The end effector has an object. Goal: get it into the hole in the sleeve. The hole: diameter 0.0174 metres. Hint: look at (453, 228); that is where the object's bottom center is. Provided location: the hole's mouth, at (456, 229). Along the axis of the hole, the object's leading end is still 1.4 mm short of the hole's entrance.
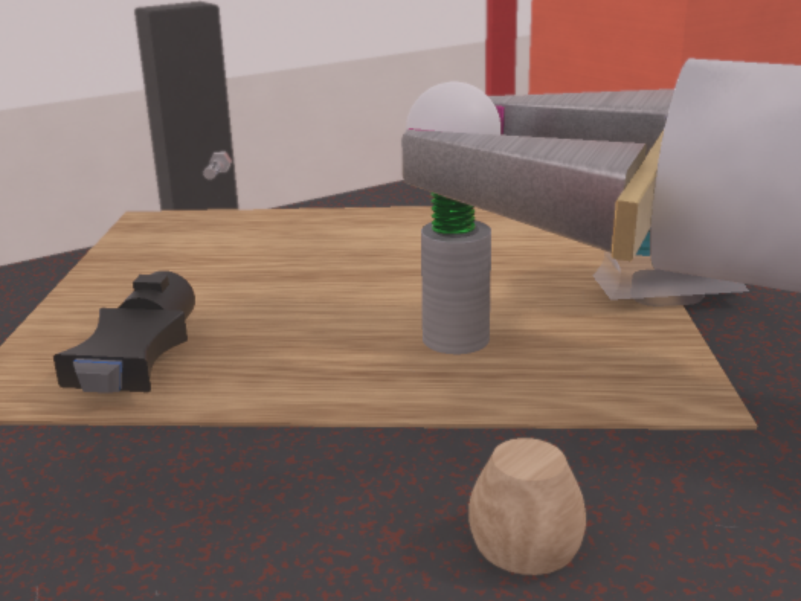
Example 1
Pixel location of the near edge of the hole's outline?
(456, 237)

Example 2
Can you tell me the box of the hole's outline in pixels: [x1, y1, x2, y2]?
[433, 221, 478, 237]

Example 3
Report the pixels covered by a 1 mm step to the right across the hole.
2.6

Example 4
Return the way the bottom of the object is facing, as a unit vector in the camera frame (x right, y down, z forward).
[0.04, 0.95, 0.30]

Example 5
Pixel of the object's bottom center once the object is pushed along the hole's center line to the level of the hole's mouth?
(453, 232)

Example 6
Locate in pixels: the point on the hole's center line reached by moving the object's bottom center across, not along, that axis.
(456, 226)

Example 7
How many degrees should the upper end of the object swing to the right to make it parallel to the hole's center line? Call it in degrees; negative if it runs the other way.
0

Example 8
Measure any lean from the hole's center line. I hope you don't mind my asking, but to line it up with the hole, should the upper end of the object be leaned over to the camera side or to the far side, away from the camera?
Camera side

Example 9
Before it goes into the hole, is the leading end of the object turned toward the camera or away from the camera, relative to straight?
toward

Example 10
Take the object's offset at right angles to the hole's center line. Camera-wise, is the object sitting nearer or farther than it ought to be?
nearer

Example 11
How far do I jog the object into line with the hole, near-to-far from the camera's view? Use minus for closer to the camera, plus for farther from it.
+3 mm
